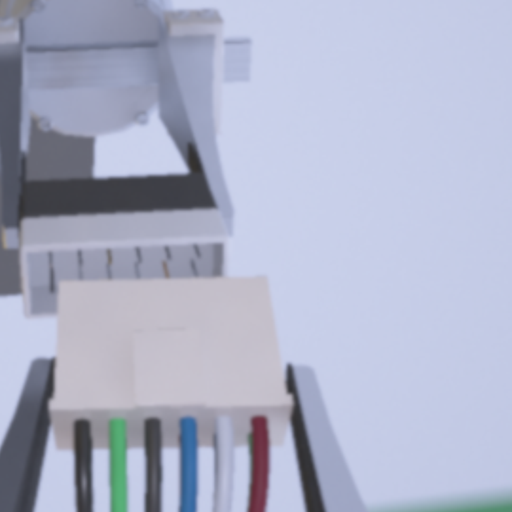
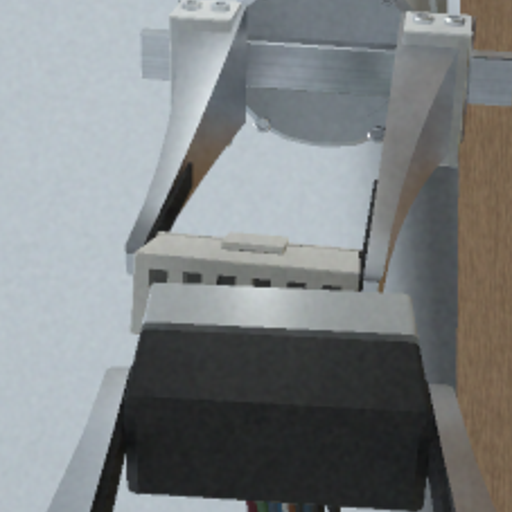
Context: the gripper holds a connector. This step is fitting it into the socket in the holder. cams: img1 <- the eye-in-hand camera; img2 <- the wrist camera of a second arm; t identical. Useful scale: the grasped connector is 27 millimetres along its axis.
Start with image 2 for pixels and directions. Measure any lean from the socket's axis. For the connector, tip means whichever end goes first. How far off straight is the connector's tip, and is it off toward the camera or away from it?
21.5°, toward the camera
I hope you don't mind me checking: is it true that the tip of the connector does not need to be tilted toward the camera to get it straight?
Yes
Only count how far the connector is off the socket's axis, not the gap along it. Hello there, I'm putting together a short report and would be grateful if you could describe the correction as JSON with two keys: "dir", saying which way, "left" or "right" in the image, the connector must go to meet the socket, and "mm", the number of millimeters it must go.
{"dir": "right", "mm": 6}
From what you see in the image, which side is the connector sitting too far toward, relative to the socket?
The left
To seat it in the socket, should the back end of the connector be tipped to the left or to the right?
left
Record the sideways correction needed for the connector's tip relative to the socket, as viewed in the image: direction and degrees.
Right, 4.3°
